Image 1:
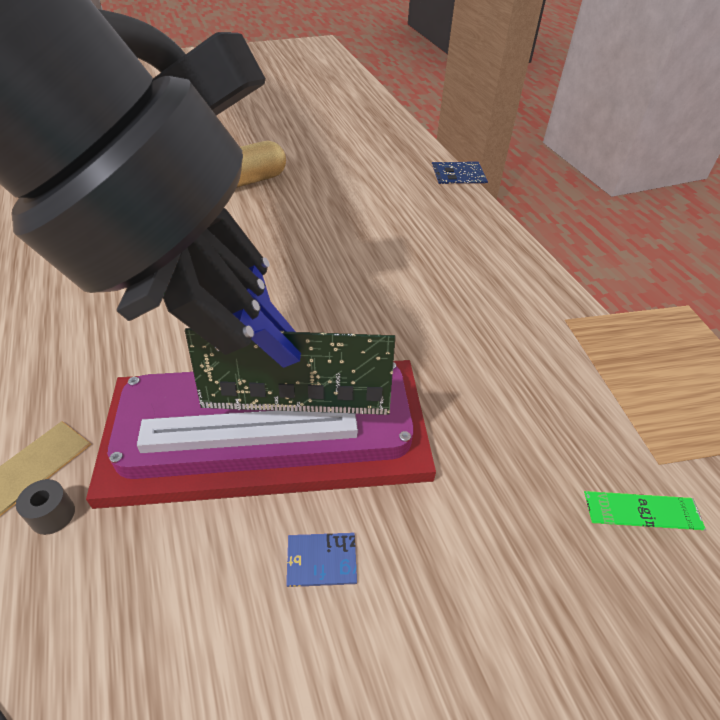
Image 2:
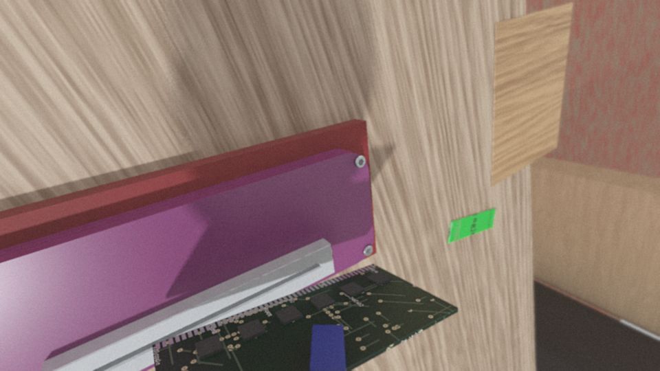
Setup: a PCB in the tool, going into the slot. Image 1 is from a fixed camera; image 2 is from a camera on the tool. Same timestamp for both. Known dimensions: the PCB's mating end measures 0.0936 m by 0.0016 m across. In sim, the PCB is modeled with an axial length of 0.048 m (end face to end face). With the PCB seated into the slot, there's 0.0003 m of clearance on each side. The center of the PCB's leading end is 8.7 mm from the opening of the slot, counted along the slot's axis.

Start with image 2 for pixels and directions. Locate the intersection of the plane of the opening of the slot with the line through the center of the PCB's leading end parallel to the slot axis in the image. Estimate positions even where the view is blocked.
(273, 287)
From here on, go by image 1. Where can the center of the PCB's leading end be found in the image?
(295, 410)
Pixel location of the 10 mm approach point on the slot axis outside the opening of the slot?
(247, 412)
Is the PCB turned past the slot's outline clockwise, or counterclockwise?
clockwise
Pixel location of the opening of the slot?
(249, 424)
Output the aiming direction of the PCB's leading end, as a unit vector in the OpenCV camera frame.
[-0.02, 0.79, 0.62]
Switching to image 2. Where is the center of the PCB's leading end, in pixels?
(281, 298)
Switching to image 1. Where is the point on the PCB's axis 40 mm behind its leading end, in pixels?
(290, 345)
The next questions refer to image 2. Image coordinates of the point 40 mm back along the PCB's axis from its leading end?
(334, 354)
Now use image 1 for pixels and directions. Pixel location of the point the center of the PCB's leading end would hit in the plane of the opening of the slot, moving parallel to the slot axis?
(296, 421)
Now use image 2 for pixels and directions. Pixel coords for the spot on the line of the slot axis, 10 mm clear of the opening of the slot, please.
(225, 329)
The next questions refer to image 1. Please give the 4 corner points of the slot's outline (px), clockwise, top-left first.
(157, 428), (338, 416), (338, 419), (157, 432)
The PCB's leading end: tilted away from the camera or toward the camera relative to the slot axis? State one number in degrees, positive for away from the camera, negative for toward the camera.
-8
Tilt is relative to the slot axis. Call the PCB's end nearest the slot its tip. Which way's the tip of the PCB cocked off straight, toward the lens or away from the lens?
Toward
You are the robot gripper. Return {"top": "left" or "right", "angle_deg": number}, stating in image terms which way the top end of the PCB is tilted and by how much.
{"top": "right", "angle_deg": 2}
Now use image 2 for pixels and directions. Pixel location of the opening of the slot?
(218, 313)
